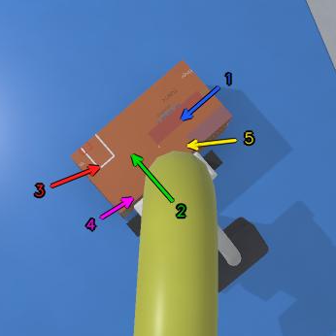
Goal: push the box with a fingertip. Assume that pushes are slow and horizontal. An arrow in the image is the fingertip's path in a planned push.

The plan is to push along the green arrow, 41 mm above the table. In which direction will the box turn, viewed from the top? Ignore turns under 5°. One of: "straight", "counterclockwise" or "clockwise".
clockwise
